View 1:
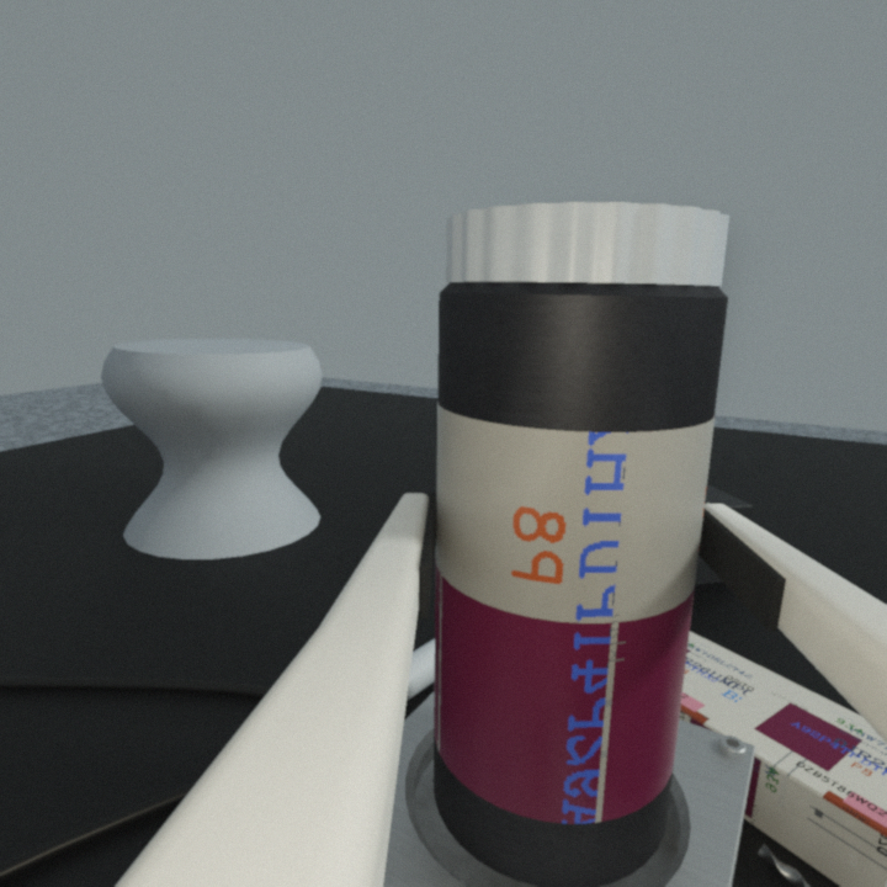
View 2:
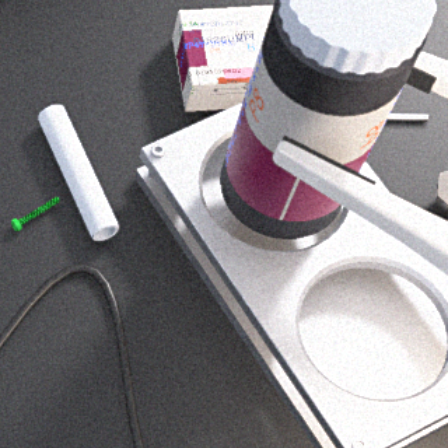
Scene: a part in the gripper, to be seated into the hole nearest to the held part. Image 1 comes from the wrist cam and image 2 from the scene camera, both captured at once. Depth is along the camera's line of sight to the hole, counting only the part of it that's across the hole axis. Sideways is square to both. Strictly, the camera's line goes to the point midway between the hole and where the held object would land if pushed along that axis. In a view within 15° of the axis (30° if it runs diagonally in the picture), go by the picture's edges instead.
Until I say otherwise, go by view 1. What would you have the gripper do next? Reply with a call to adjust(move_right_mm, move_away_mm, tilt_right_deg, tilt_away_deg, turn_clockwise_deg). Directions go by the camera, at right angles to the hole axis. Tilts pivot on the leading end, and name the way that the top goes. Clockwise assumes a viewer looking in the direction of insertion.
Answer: adjust(-0.9, 2.6, 1, 0, 0)
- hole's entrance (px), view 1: [543, 784]
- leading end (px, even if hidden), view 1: [546, 791]
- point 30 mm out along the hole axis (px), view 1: [551, 677]
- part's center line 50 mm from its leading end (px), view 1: [558, 604]
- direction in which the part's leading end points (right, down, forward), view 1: [-0.02, 0.97, 0.23]
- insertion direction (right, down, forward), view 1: [-0.03, 0.97, 0.23]
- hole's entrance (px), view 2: [275, 185]
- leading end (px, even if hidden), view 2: [281, 187]
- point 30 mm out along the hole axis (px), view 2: [290, 148]
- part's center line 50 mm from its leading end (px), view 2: [307, 123]
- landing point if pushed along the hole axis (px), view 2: [280, 187]
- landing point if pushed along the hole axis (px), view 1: [546, 793]
